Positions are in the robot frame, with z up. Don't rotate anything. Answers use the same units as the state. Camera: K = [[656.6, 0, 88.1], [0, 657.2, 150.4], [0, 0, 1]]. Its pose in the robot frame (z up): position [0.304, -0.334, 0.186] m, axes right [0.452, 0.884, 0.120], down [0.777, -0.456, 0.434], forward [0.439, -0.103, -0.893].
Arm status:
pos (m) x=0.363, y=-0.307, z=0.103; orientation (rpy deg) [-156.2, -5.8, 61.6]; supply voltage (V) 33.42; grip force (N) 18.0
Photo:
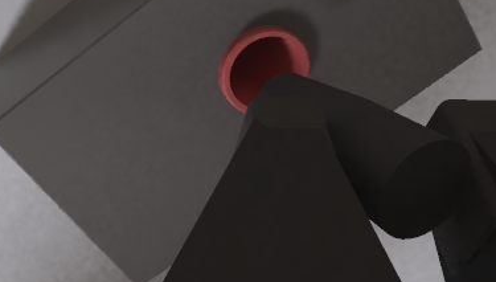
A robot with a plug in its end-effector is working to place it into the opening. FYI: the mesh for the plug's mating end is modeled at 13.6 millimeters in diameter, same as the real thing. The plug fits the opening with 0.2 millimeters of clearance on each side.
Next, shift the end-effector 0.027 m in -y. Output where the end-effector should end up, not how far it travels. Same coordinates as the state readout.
x=0.363, y=-0.334, z=0.103
